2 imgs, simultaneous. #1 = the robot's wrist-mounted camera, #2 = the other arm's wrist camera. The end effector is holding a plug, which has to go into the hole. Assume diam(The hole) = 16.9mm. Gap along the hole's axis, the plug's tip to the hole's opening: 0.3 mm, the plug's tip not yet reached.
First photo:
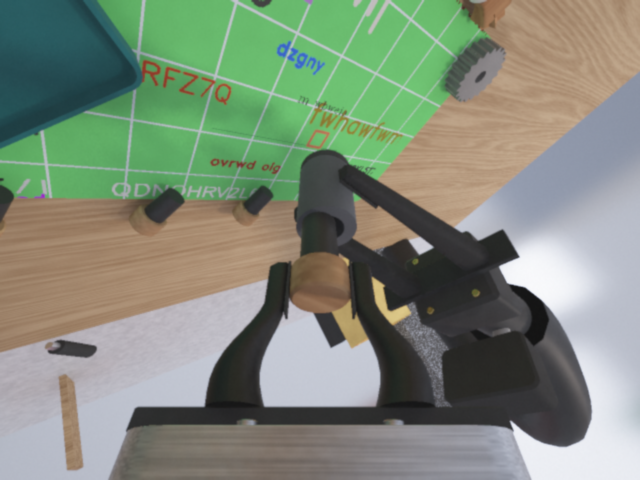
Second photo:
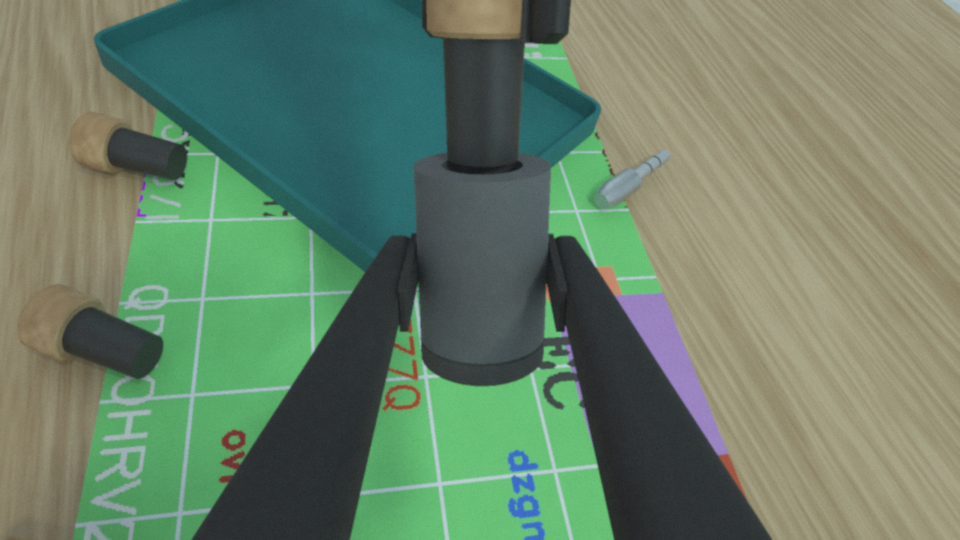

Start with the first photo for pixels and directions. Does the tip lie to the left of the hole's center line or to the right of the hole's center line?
left

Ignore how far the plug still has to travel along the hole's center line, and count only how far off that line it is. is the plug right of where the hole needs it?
no

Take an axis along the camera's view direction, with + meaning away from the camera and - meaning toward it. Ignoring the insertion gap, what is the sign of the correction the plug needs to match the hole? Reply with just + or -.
+

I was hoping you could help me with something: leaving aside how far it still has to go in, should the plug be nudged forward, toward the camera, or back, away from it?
back

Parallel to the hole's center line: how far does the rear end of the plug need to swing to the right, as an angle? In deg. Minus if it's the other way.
-1

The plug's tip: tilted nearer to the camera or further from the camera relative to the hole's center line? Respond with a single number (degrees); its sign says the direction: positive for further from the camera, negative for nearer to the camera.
0
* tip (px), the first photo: [318, 223]
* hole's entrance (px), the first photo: [326, 228]
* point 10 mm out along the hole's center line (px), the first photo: [326, 244]
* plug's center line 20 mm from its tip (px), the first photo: [319, 258]
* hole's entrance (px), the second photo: [482, 164]
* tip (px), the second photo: [482, 157]
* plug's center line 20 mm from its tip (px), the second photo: [483, 60]
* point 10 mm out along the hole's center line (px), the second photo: [482, 115]
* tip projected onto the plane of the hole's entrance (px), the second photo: [482, 159]
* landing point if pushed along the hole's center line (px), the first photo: [318, 223]
